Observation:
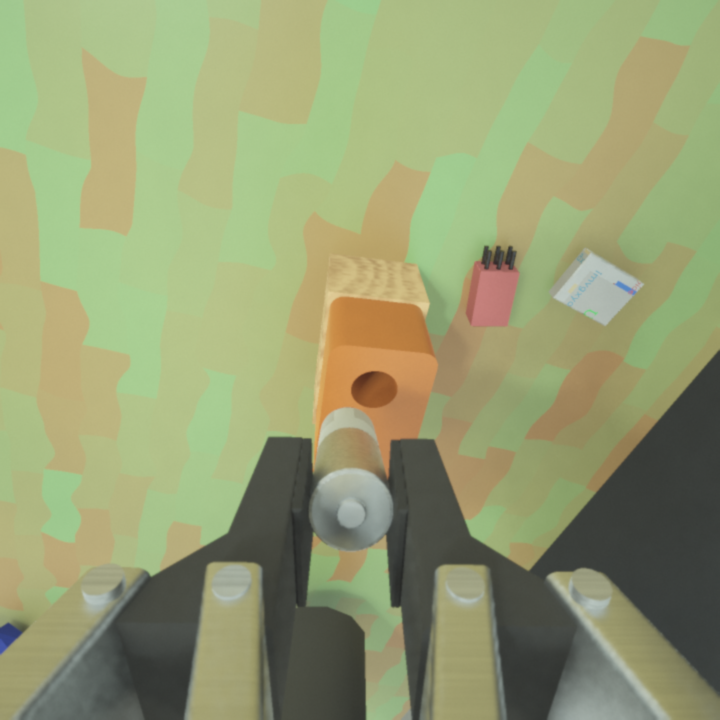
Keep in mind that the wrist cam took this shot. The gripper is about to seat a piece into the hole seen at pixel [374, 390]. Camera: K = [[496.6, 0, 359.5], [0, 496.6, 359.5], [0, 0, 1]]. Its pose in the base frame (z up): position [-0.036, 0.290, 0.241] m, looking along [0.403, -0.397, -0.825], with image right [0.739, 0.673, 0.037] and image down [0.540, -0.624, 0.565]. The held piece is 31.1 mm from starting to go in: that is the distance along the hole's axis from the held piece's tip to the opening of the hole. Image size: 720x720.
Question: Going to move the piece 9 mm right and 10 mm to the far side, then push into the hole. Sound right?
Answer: No. Swing the piece's rear end 28.1° to the far side, pivoting on its tip. Then make that move, and guide it straight in.
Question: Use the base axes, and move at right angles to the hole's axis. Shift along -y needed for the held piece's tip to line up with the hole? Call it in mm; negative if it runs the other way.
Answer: 1
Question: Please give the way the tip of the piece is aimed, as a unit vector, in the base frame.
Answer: [0.31, -0.35, -0.88]
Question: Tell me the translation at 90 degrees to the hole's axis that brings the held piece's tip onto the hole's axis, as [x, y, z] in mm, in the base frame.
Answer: [13.4, -1.2, 0.0]
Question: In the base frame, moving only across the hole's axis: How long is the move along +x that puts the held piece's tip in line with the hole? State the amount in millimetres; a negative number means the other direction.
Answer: 13
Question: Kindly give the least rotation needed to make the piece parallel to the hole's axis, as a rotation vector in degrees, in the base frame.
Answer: [21, 19, 0]
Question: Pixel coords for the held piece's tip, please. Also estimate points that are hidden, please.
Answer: (347, 433)
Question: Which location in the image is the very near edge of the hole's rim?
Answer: (373, 370)
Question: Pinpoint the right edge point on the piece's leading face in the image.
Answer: (374, 431)
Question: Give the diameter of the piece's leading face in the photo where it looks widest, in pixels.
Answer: 54 px
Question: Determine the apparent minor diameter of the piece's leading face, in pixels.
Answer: 52 px
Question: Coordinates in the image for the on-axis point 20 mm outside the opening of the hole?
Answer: (378, 431)
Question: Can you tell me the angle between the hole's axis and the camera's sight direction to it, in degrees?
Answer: 38.0°
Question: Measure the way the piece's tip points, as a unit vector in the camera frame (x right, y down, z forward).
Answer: [-0.04, -0.11, 0.99]
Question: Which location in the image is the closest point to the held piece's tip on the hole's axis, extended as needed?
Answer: (381, 459)
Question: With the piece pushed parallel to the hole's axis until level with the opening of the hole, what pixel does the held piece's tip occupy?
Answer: (345, 365)
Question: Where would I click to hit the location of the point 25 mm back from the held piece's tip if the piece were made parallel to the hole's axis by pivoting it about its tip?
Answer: (349, 510)
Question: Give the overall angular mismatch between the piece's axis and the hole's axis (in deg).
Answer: 28.2°
